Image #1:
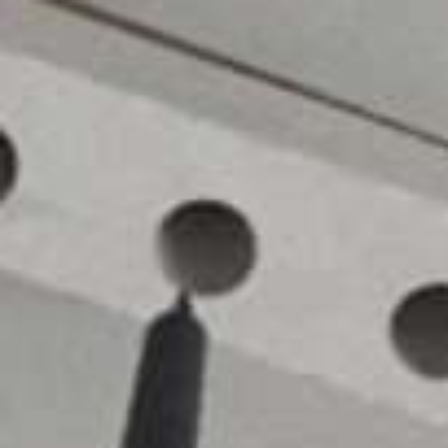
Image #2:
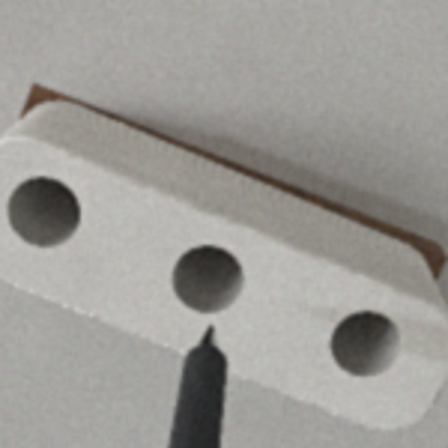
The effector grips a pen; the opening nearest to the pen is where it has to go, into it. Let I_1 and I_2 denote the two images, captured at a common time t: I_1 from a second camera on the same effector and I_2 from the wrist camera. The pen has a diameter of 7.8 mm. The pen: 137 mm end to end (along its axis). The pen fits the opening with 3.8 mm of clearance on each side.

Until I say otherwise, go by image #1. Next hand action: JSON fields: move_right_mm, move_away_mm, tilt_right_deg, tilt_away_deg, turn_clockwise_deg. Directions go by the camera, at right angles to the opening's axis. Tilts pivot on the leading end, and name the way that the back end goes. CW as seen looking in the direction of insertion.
{"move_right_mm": 2.0, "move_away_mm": 1.1, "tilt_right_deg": 0, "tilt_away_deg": 0, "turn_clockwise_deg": 0}
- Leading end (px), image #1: (183, 291)
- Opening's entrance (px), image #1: (205, 248)
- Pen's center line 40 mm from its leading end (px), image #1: (164, 416)
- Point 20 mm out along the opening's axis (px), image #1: (199, 294)
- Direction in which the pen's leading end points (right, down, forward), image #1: [0.00, -0.19, 0.98]
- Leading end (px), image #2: (211, 326)
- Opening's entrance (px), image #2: (208, 279)
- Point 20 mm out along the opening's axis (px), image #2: (202, 314)
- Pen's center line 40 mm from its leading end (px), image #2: (197, 424)
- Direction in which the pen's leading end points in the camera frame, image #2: [0.00, -0.28, 0.96]
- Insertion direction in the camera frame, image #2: [0.00, -0.28, 0.96]
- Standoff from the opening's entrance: 22.7 mm
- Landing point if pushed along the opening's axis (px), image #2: (216, 286)
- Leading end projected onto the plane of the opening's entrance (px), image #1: (192, 240)
